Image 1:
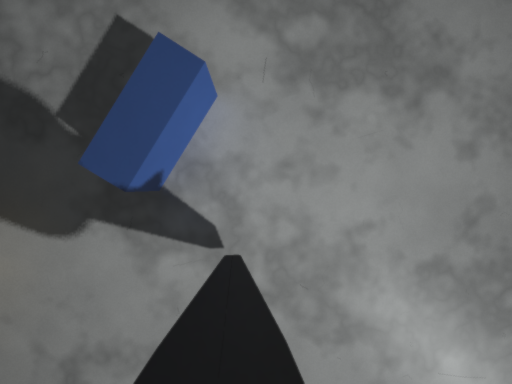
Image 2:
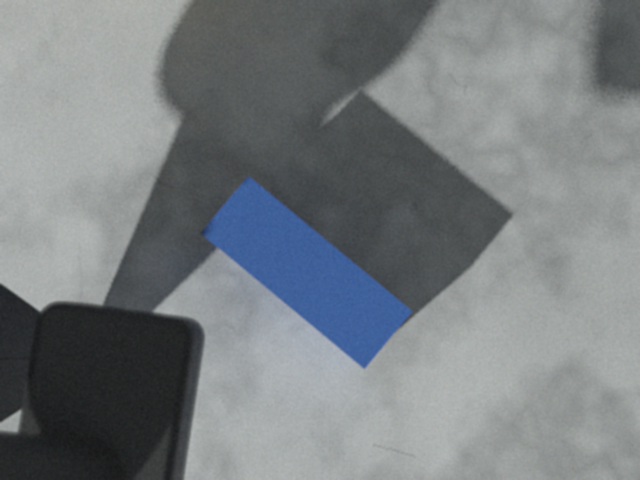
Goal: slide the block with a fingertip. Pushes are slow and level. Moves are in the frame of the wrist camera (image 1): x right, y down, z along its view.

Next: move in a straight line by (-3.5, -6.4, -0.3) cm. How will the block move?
It slides, and turns clockwise by about 20° (seen from above).

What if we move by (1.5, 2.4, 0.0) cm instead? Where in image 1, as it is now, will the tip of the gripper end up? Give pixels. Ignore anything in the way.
(261, 306)
